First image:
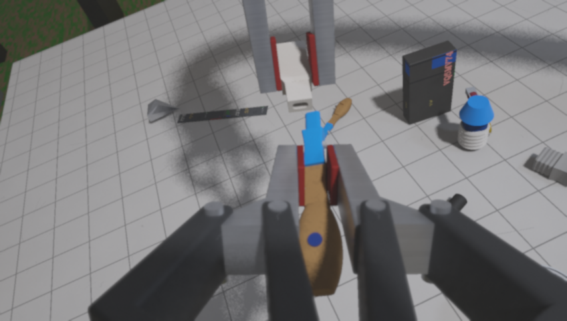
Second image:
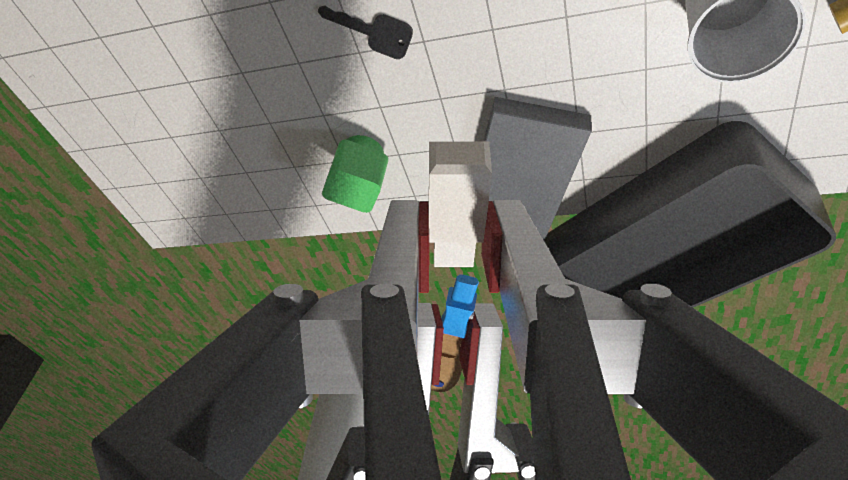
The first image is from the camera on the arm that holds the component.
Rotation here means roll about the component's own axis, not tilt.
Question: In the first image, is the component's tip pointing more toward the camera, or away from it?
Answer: away

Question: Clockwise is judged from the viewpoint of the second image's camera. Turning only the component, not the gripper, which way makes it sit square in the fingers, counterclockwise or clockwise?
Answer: counterclockwise

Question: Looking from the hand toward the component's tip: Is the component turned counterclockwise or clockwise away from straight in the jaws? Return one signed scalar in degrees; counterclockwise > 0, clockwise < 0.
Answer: +15

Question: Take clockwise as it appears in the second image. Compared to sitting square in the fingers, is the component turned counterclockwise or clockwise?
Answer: clockwise
